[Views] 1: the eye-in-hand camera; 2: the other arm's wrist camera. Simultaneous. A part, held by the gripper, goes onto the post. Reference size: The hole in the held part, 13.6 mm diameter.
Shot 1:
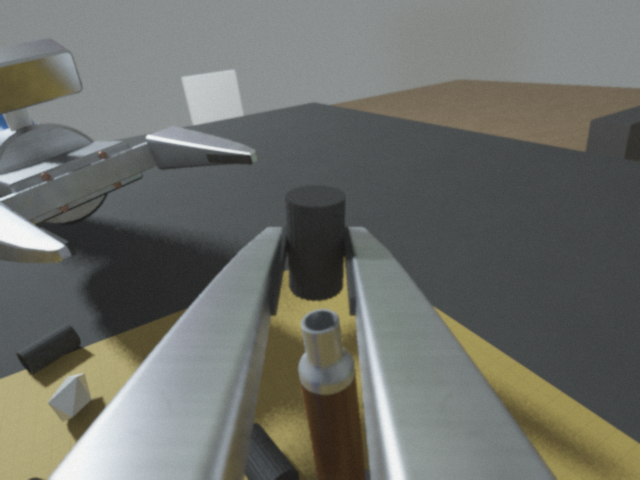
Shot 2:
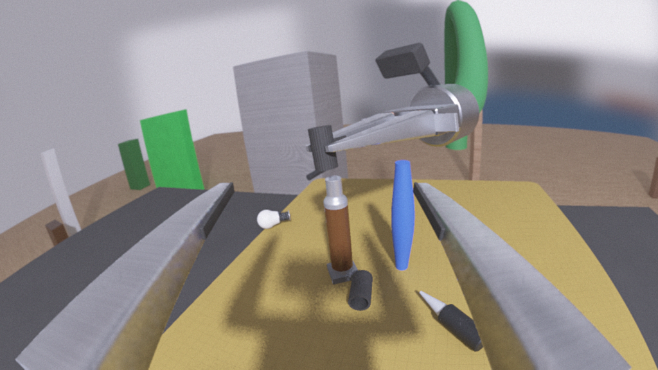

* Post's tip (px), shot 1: (320, 320)
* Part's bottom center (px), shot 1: (316, 285)
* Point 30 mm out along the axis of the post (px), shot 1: (308, 236)
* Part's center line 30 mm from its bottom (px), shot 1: (315, 197)
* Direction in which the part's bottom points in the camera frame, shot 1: [0.00, 0.90, 0.44]
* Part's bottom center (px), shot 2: (326, 167)
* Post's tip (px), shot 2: (333, 178)
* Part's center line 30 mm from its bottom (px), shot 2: (319, 128)
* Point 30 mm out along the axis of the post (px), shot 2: (328, 139)
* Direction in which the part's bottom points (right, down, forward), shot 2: [0.17, 0.95, 0.27]
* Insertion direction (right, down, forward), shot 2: [0.11, 0.93, 0.36]
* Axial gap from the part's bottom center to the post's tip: 9.9 mm
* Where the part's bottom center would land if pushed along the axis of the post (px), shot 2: (328, 180)
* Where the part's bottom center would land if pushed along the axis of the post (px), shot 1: (319, 310)

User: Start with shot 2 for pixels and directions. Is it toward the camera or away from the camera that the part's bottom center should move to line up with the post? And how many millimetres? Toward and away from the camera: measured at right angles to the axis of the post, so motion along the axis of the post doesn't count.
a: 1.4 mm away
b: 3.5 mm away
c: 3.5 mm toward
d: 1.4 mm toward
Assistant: b

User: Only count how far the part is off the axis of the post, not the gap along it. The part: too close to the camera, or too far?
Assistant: Too close

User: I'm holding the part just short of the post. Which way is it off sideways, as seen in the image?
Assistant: Left.

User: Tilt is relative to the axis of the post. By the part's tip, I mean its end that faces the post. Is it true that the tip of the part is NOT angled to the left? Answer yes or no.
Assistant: yes

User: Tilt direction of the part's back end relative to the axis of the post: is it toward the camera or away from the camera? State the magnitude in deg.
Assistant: Away, 5 deg

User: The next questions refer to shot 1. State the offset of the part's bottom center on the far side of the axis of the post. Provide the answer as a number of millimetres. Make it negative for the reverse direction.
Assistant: +5.2
